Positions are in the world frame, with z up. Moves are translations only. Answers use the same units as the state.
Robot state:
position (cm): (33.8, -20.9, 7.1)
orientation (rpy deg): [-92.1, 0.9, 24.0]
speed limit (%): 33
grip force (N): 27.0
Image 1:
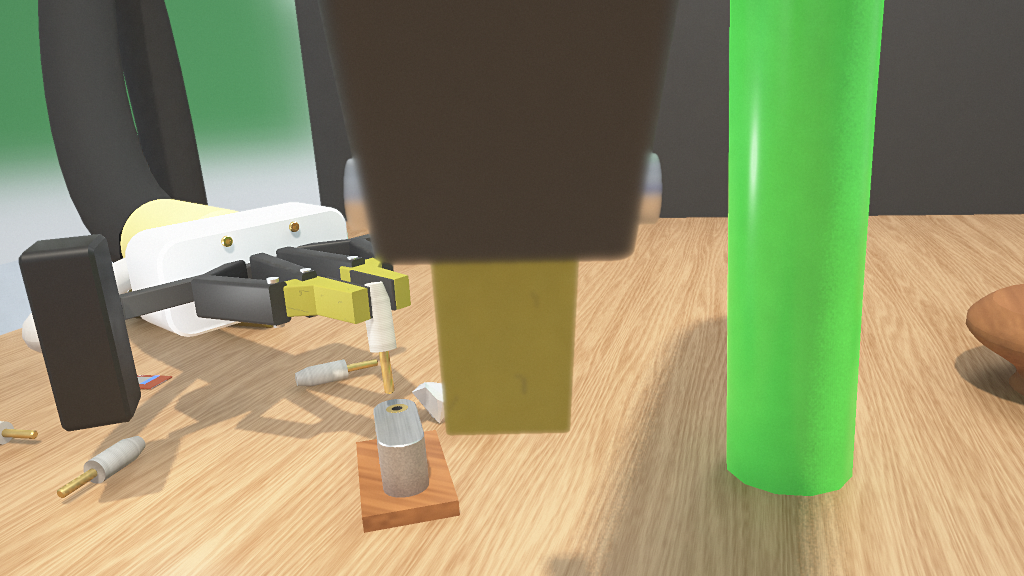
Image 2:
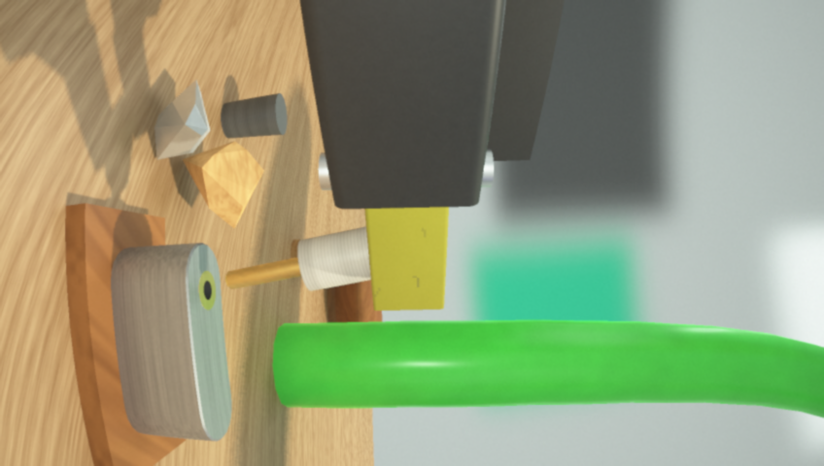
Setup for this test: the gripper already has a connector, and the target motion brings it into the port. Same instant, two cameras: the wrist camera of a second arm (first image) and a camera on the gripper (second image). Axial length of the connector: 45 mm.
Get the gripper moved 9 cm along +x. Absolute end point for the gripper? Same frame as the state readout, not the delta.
(42.8, -20.9, 7.1)
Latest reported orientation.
[-92.1, 0.9, 24.0]
